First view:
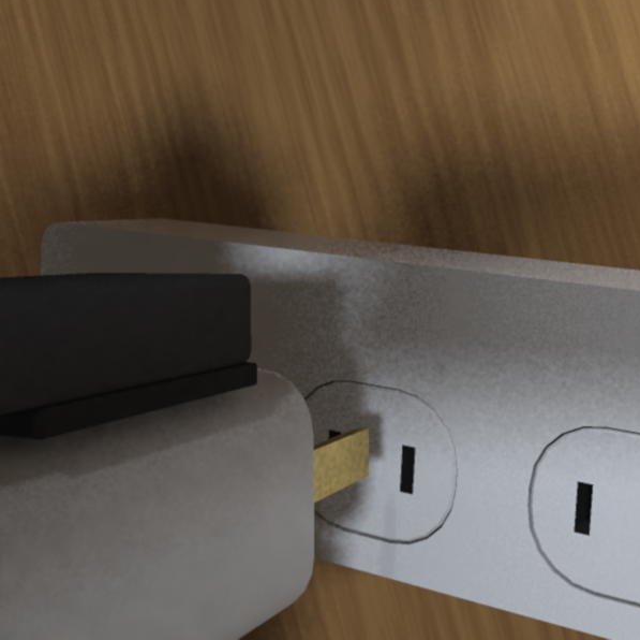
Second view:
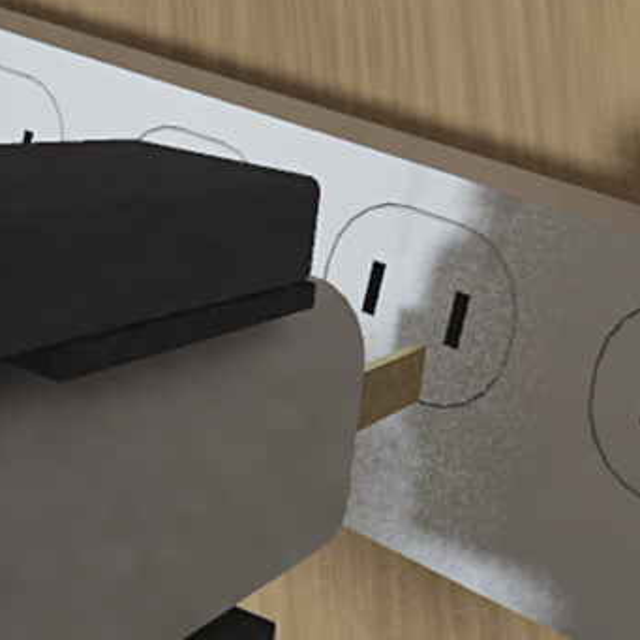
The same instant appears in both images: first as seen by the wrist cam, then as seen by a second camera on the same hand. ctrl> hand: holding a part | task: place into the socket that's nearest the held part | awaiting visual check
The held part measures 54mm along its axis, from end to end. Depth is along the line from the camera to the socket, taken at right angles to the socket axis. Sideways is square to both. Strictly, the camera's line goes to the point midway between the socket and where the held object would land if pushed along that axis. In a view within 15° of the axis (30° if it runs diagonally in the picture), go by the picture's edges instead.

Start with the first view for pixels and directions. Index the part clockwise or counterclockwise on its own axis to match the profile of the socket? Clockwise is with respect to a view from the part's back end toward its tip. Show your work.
Across its tip, its midline runs from (326, 423) to (326, 469)
Matched to the socket, that would run from (327, 423) to (324, 469)
So it's rolled about 6° counterclockwise
Final answer: Clockwise

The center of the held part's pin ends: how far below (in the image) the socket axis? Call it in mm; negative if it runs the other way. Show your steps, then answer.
Tip at (326, 446), socket at (369, 461)
Gap along the axis ≈ 8.7 mm
Pushed straight in, it lands at (362, 428)
Its miss has a component of 32.4 px up in the image
Scale that way ≈ 6.85 px/mm
Offset = 32.4 / 6.85 = 4.7 mm
Final answer: -4.7

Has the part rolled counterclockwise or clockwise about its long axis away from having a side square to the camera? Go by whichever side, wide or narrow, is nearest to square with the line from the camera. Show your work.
Across its tip, its midline runs from (326, 423) to (326, 469)
Square to the camera, that would run from (318, 424) to (333, 468)
So it's rolled about 23° clockwise
Final answer: Clockwise

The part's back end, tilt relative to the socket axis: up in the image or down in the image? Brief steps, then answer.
Tip at (326, 446)
30 mm back along its center line: (145, 520)
If it were straight, that would be at (146, 534)
The difference has a component of 13.8 px up in the image
At about 9.86 px/mm, that's 13.8 / 9.86 = 1.4 mm
Its back end leans asin(1.4 / 30) = 3° that way, so its tip points down in the image
Final answer: Up
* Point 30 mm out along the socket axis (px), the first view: (220, 546)
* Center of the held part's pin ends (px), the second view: (373, 357)
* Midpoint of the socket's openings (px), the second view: (414, 303)
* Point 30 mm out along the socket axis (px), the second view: (232, 350)
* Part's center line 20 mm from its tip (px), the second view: (243, 409)
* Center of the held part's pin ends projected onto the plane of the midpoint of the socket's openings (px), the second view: (416, 343)
